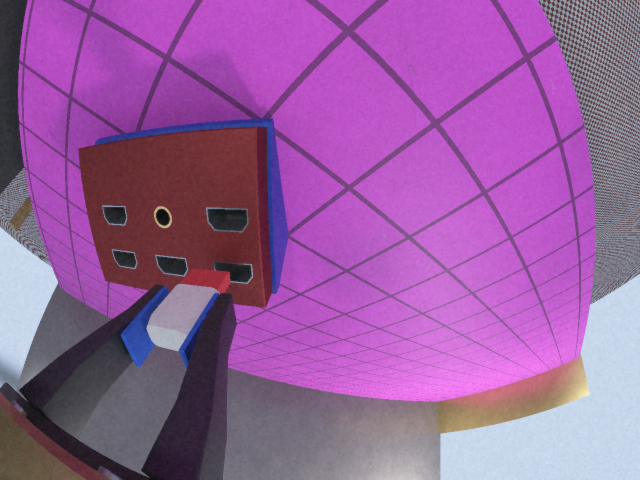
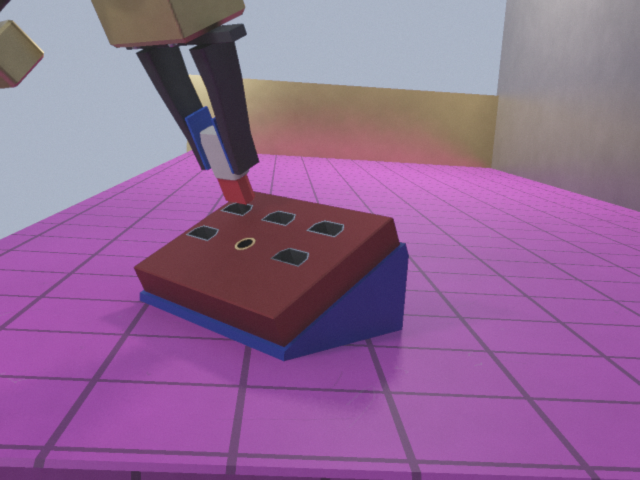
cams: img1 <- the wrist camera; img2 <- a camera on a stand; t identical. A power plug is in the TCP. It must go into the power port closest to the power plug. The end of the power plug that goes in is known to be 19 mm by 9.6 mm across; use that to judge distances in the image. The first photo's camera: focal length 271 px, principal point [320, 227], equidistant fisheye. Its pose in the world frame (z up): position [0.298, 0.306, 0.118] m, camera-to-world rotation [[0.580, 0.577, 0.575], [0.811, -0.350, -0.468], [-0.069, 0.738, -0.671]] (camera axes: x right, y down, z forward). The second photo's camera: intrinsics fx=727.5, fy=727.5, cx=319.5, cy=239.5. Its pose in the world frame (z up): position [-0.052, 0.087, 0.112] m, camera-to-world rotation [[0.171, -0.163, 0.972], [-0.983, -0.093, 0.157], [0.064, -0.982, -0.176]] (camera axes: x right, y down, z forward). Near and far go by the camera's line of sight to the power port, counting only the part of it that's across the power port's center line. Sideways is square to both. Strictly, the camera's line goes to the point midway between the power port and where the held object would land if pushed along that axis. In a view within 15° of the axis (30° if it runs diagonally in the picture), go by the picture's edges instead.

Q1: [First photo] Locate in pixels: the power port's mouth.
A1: [233, 272]

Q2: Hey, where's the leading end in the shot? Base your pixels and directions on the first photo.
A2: [212, 278]

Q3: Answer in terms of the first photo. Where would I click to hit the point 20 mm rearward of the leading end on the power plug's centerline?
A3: [195, 302]

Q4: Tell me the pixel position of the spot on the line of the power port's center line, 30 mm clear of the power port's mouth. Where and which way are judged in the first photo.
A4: [208, 308]

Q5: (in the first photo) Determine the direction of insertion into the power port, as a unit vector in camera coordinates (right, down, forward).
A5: [0.07, -0.34, 0.94]

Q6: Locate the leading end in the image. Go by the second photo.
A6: [242, 198]

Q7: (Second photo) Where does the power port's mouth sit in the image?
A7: [238, 208]

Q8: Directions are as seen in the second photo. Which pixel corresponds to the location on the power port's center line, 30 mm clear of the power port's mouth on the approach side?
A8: [221, 163]

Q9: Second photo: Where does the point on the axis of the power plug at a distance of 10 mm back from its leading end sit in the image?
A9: [236, 183]

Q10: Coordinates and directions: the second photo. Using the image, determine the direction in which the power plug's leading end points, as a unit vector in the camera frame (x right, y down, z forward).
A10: [0.29, 0.84, 0.46]

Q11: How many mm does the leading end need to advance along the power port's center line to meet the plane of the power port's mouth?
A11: 8 mm

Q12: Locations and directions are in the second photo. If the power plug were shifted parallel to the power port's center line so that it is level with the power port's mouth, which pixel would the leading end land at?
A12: [246, 210]

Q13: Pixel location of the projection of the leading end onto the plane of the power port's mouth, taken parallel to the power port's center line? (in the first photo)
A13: [218, 270]

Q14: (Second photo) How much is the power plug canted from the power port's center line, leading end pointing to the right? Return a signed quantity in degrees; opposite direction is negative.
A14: 1

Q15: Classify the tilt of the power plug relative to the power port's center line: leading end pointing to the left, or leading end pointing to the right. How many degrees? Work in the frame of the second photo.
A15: 1° right

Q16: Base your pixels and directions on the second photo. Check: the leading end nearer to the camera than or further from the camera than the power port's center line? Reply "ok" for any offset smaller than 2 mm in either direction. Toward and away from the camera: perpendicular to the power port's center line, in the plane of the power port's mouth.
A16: nearer

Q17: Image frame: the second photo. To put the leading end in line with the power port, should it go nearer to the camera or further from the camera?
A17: further

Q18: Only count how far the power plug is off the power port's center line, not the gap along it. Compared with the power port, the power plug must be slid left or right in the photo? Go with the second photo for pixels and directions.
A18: Left

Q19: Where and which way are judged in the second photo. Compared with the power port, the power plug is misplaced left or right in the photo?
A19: Right

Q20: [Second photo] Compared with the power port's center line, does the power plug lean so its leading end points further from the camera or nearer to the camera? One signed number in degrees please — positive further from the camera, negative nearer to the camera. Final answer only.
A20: -1

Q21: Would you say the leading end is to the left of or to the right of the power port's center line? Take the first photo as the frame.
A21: left
